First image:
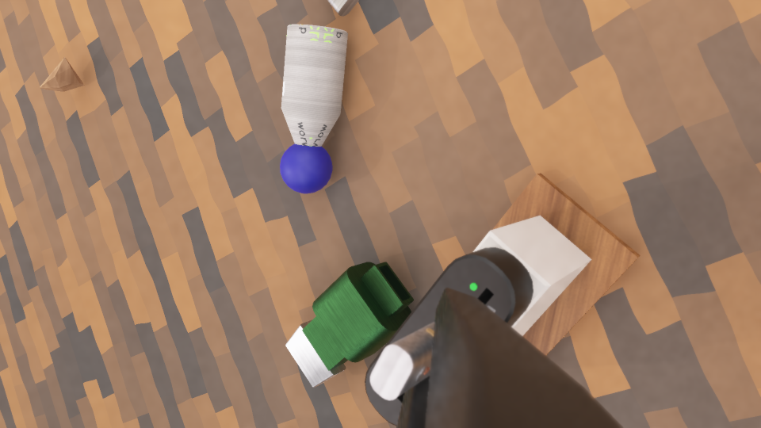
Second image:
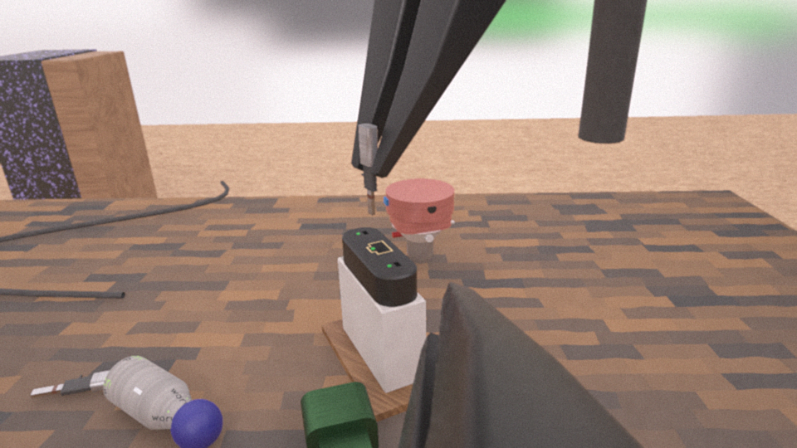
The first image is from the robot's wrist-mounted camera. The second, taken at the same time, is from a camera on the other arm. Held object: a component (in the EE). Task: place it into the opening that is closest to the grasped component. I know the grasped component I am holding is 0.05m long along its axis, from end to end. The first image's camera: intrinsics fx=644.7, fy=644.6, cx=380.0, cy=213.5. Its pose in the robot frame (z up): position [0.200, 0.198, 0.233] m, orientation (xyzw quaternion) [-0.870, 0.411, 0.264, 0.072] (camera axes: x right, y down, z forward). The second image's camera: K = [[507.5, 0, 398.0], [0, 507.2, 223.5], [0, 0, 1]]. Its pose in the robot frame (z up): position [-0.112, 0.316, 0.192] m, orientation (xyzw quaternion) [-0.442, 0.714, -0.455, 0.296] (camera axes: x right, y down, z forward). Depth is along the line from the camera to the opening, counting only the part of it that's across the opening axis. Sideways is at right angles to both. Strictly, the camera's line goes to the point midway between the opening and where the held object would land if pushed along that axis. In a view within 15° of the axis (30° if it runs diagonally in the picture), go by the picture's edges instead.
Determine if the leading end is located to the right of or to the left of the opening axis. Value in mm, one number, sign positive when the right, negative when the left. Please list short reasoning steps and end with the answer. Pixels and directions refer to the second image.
Leading end at [371, 214], opening at [365, 232]
Gap along the axis ≈ 9.7 mm
Pushed straight in, it lands at [372, 229]
Its miss has a component of 7.4 px to the right
Scale that way ≈ 1.78 px/mm
Offset = 7.4 / 1.78 = 4.2 mm
=> 4.2
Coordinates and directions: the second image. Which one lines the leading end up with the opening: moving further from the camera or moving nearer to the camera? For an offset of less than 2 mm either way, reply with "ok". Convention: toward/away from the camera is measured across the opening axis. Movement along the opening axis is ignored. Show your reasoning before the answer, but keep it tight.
The second image: leading end at [371, 214], opening at [365, 232]
The first image: leading end at [488, 314], opening at [485, 297]
Let g be the gap along the axis, d the offset away from the second image's camera, and s the offset to the right in the second image
s ≈ 4.1 mm
In the second image it looks 10.2 mm out along the axis: 0.91 g + 0.42 d = 10.2
In the first image it looks 1.3 mm out along the axis: 0.43 g - 0.9 d + 0.03 s = 1.3
Solving: g = 9.7 mm, d = 3.3 mm
=> Nearer
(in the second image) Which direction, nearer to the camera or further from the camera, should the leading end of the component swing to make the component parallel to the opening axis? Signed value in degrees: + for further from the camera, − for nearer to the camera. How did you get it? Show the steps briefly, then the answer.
If it were straight, the component would be seen about 67° from end-on
It's seen about 67° from end-on
Its back end leans 67 - 67 = 0°
=> 0
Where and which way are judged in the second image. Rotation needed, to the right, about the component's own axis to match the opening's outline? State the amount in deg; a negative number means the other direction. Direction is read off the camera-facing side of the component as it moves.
-9
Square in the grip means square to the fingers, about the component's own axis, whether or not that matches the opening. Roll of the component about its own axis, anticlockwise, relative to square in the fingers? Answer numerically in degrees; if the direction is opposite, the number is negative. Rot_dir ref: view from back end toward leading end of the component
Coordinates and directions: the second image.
-6
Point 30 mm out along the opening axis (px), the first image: [436, 323]
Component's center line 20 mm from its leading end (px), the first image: [455, 333]
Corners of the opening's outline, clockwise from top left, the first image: [486, 287], [494, 294], [483, 306], [476, 299]
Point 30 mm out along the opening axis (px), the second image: [362, 181]
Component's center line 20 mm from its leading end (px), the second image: [370, 180]
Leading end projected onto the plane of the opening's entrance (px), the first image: [502, 306]
